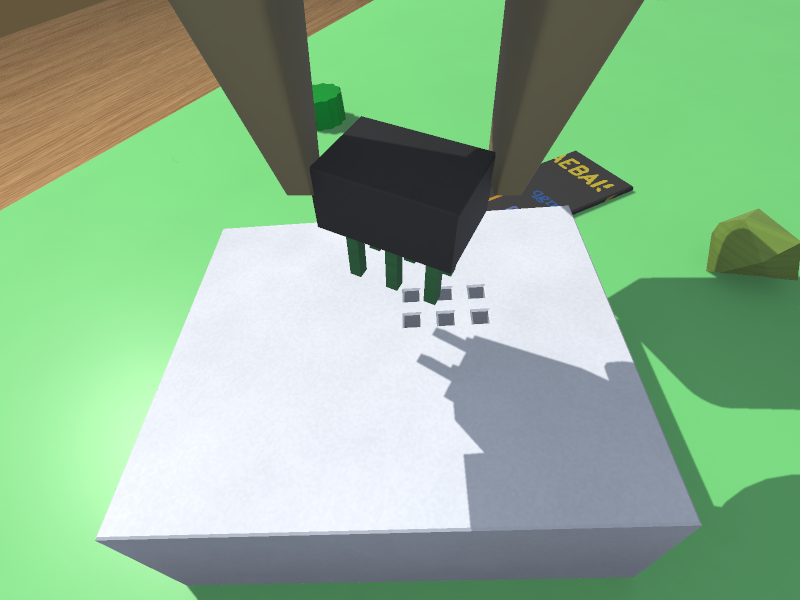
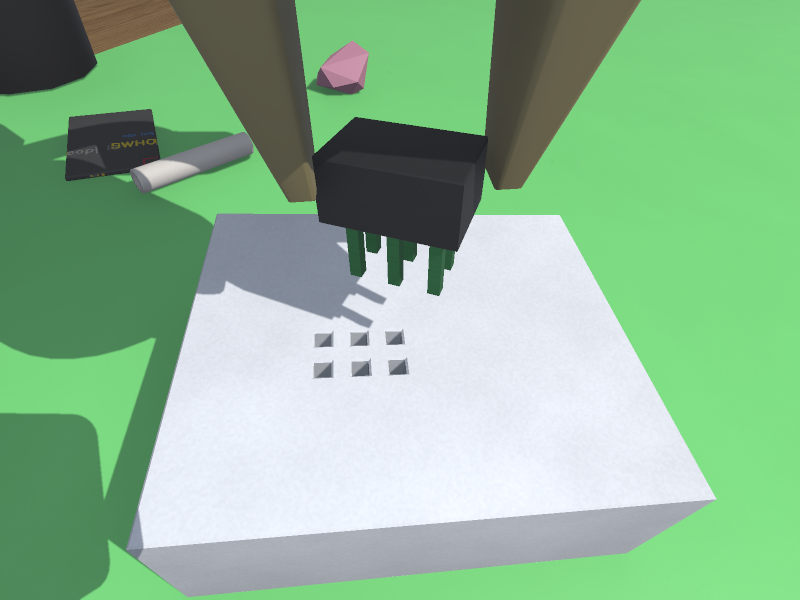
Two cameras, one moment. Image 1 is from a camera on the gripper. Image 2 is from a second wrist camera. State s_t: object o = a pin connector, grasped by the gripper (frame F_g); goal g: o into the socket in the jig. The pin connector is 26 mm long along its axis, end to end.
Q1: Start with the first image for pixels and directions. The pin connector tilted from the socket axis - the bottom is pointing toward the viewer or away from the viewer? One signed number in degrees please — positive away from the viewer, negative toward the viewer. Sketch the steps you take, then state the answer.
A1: Bottom at [403, 271]
20 mm back along its center line: [403, 190]
If it were straight, that would be at [394, 185]
The difference has a component of 4.9 px toward the viewer
At about 3.42 px/mm, that's 4.9 / 3.42 = 1.4 mm
Its top leans asin(1.4 / 20) = 4° that way, so its bottom points away from the viewer
Answer: 4

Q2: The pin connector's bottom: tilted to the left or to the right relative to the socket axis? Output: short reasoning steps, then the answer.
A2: Bottom at [403, 271]
20 mm back along its center line: [403, 190]
If it were straight, that would be at [394, 185]
The difference has a component of 9.7 px to the right
At about 5.96 px/mm, that's 9.7 / 5.96 = 1.6 mm
Its top leans asin(1.6 / 20) = 5° that way, so its bottom points to the left
Answer: Left

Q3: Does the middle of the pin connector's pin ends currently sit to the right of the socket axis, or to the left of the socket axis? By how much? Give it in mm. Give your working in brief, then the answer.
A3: Bottom at [403, 271], socket at [445, 305]
Gap along the axis ≈ 18.7 mm
Pushed straight in, it lands at [409, 329]
Its miss has a component of 37.0 px to the left
Scale that way ≈ 4.25 px/mm
Offset = 37.0 / 4.25 = 8.7 mm
Answer: Left, 8.7 mm

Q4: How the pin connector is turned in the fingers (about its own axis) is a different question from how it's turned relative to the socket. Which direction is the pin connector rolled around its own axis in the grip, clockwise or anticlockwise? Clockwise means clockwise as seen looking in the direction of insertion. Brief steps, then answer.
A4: Across its bottom, its midline runs from [363, 256] to [445, 286]
Square in the fingers, that would run from [357, 271] to [449, 271]
So it's rolled about 26° clockwise
Answer: Clockwise

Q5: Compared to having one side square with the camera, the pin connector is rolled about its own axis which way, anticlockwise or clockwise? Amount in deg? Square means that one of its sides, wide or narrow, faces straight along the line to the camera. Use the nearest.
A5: Clockwise, 26°

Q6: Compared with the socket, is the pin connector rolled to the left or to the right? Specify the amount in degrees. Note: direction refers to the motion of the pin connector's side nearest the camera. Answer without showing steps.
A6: Left, 26°

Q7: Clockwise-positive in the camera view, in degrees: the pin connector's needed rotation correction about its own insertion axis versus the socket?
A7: -26°

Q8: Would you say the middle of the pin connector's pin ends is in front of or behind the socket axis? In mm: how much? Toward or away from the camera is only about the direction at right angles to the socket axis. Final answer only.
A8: In front, 6.6 mm

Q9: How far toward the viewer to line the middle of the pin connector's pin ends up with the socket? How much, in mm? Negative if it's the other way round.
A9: -6.6
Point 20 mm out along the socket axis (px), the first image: [444, 241]
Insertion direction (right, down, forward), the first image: [0.08, 0.67, 0.74]
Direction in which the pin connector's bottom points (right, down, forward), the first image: [0.00, 0.62, 0.78]
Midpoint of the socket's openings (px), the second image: [359, 352]
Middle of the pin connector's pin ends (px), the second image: [402, 269]
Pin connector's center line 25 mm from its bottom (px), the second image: [402, 151]
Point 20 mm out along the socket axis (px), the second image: [361, 288]
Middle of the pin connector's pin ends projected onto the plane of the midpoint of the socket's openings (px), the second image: [395, 327]

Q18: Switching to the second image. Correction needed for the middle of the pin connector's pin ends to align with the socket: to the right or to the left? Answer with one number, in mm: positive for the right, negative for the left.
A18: -7.7

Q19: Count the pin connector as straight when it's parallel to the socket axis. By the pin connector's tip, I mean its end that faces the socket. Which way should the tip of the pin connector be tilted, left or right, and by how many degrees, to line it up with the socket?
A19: Left, 5 degrees
